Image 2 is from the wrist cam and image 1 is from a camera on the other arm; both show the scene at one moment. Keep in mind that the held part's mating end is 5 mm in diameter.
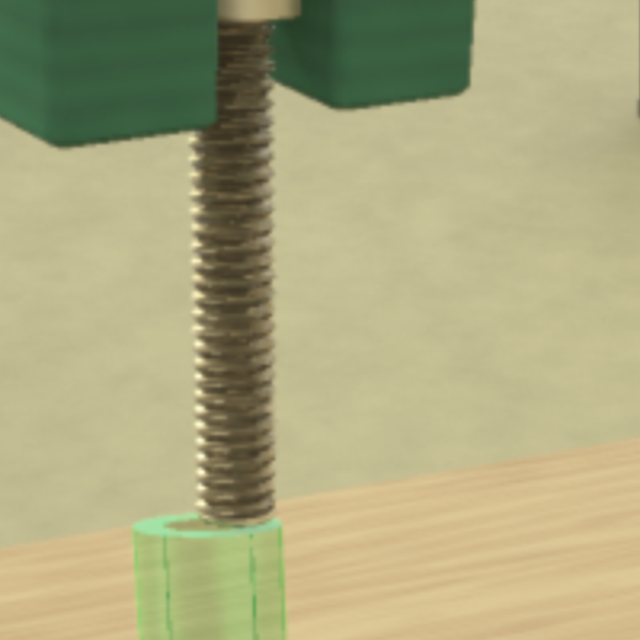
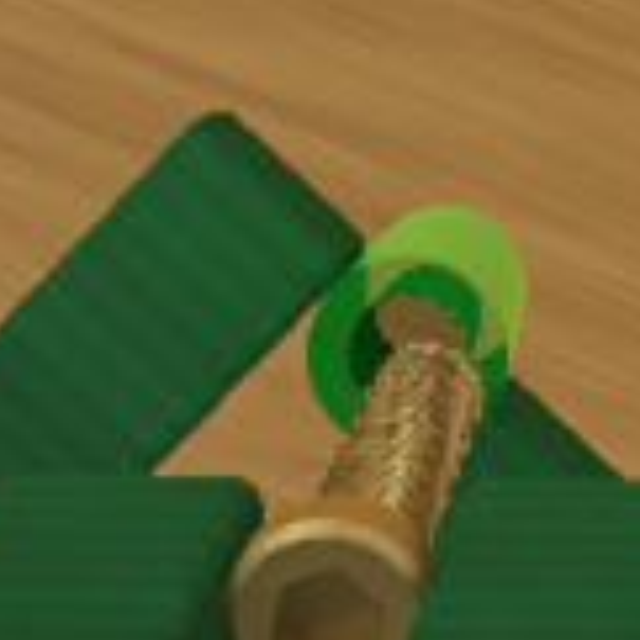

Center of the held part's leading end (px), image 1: (236, 515)
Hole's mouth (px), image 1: (207, 524)
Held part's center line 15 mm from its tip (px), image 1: (233, 269)
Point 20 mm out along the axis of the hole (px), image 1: (191, 187)
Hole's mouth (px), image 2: (407, 355)
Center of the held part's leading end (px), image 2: (429, 393)
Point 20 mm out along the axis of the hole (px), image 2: (380, 403)
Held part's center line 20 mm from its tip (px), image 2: (373, 522)
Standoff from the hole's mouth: 0.7 mm
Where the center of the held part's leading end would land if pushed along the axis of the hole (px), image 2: (430, 392)
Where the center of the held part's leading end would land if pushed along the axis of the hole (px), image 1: (236, 526)
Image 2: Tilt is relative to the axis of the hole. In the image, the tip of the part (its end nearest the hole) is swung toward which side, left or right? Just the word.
right
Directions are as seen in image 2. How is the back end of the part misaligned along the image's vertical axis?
Tilted down
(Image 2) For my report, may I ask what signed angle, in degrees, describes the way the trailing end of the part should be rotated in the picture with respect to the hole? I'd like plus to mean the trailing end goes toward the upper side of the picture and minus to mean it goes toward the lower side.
+9°
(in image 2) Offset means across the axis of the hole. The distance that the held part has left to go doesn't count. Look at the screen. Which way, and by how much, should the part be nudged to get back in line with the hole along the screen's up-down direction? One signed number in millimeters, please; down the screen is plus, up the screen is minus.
-1.7 mm
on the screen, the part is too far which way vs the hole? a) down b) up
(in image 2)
a
